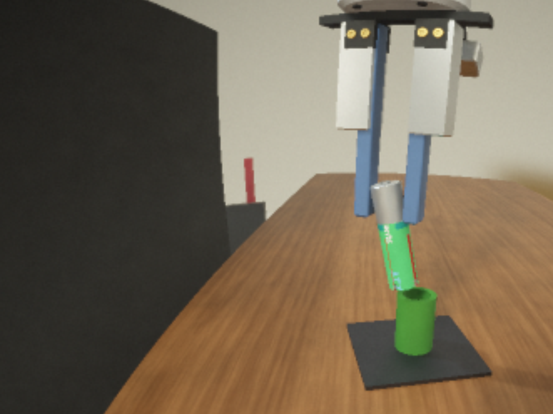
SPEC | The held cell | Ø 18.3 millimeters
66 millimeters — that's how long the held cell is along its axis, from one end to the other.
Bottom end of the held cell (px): (404, 285)
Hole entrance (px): (416, 294)
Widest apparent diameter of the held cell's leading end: 29 px
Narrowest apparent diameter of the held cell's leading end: 11 px
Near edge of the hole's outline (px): (416, 300)
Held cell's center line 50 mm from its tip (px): (390, 208)
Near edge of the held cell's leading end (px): (403, 290)
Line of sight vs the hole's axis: 67°
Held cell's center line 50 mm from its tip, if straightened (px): (407, 207)
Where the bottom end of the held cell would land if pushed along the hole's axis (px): (403, 300)

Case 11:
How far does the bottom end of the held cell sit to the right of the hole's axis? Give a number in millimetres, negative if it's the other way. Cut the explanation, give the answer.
-8.6

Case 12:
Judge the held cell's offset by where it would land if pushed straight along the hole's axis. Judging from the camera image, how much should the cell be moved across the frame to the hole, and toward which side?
8.6 mm toward the right

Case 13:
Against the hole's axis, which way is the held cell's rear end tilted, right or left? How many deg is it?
Left, 12°

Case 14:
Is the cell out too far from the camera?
No

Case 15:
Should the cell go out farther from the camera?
Yes
